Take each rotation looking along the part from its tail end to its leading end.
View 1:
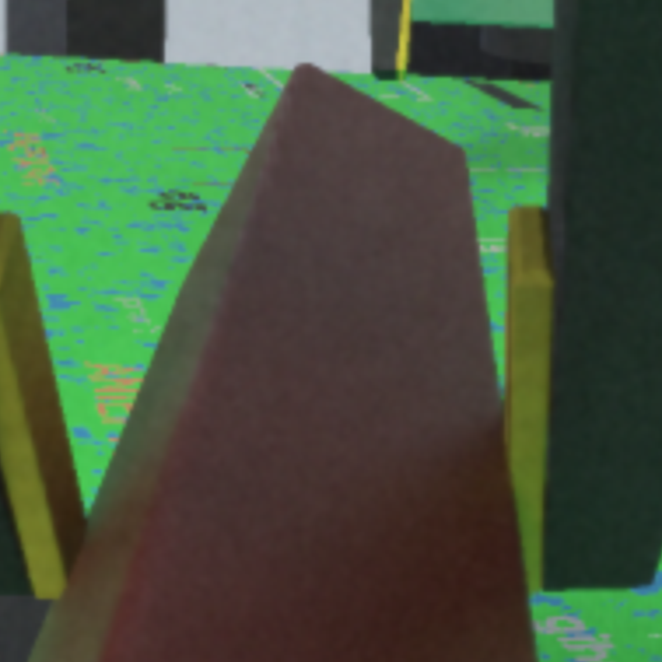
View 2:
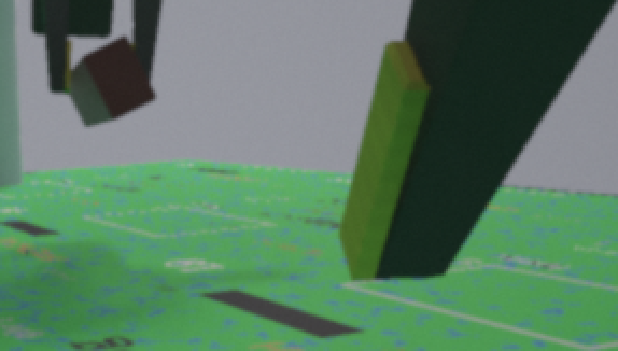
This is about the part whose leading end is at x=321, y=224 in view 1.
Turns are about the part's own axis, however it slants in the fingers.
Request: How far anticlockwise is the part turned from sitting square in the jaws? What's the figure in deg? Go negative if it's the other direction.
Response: -30

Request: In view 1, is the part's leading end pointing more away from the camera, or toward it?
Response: away
